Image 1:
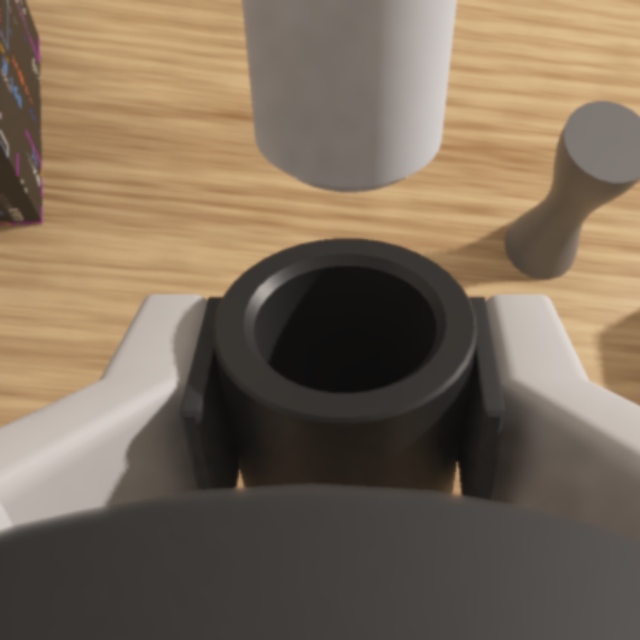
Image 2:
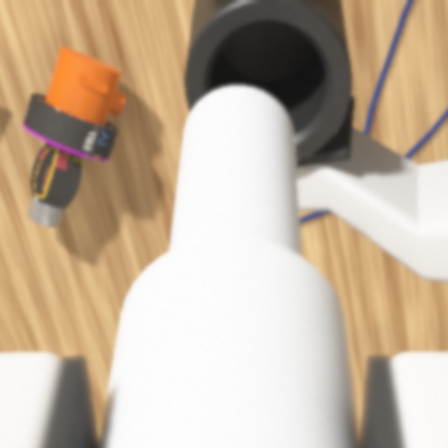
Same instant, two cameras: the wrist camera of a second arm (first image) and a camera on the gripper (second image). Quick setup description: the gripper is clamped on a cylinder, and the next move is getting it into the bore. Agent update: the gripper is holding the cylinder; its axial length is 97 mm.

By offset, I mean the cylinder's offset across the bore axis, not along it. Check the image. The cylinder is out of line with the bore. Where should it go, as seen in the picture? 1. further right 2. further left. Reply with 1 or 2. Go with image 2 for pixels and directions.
1
